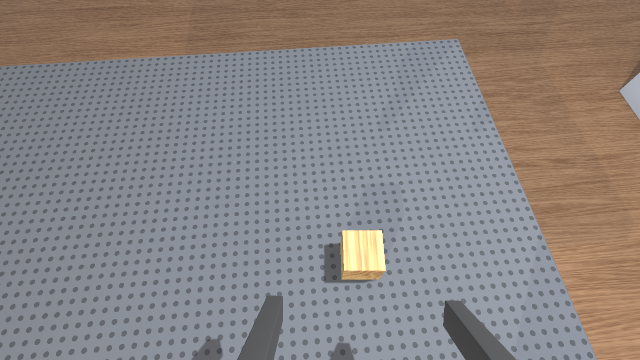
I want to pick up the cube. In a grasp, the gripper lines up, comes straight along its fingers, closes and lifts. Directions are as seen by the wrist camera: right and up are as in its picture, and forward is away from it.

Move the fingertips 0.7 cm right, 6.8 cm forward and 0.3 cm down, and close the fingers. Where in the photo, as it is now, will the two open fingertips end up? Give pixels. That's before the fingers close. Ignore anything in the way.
[305, 273] and [416, 276]

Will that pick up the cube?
No

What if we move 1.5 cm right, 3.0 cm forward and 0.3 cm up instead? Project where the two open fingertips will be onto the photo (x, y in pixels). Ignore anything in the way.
[317, 281] and [451, 284]

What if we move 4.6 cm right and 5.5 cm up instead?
[383, 189] and [544, 193]

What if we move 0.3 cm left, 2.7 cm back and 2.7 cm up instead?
[267, 263] and [463, 269]

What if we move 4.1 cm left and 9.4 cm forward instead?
[242, 259] and [340, 261]

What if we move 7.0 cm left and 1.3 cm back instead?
[111, 321] and [286, 325]

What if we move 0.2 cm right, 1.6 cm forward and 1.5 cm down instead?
[291, 326] and [436, 331]

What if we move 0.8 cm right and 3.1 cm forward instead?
[303, 287] and [436, 290]
